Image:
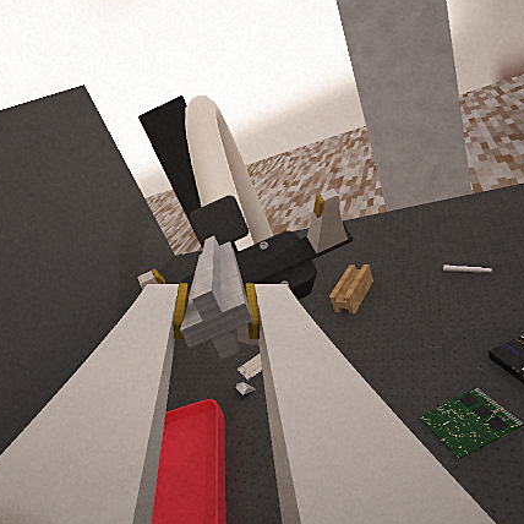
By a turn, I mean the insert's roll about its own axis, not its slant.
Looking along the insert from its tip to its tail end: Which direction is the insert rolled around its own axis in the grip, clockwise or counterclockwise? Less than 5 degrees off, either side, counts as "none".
Clockwise

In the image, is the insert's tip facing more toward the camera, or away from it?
Away

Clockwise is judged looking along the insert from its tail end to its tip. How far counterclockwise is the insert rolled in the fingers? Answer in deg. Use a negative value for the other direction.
24.2

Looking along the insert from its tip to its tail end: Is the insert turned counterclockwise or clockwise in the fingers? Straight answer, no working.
Clockwise

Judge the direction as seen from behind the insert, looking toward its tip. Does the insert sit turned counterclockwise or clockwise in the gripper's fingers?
Counterclockwise
